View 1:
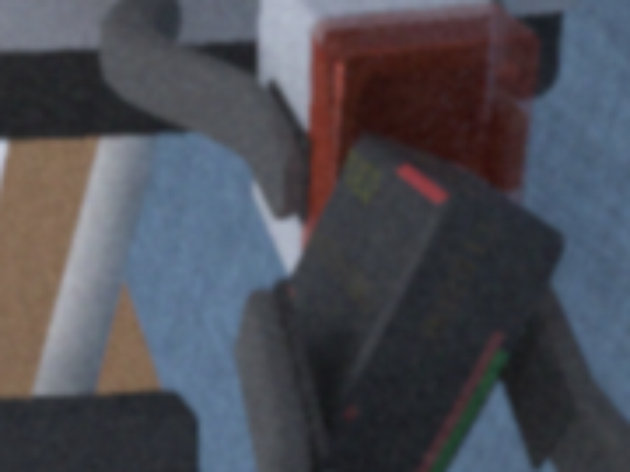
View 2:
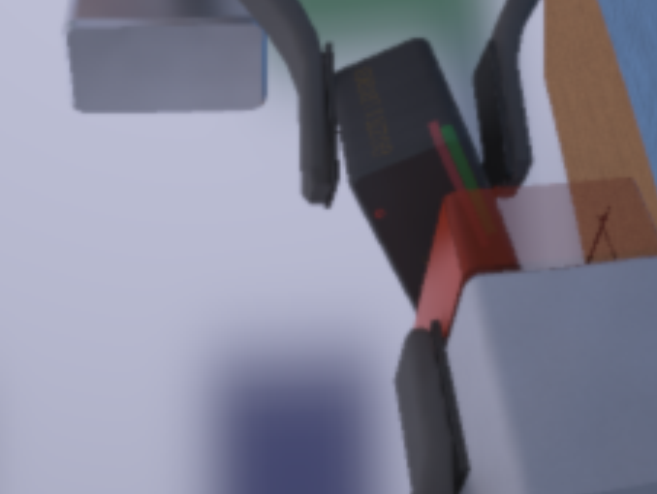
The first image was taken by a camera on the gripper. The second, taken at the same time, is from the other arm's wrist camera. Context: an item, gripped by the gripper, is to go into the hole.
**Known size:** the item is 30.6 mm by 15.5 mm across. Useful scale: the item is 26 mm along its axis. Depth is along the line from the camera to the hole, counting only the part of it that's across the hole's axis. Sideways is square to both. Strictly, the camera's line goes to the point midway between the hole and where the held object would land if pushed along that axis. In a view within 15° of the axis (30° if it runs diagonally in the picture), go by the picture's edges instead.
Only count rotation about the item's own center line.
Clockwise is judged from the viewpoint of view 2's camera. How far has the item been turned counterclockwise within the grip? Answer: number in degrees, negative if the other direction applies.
26
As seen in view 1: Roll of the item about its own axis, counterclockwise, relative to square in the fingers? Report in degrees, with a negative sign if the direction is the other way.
-26
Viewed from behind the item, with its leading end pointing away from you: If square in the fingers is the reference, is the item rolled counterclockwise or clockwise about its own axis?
Clockwise
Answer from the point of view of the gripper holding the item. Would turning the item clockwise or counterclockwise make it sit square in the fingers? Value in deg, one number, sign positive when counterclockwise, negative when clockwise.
26
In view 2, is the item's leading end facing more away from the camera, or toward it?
Toward
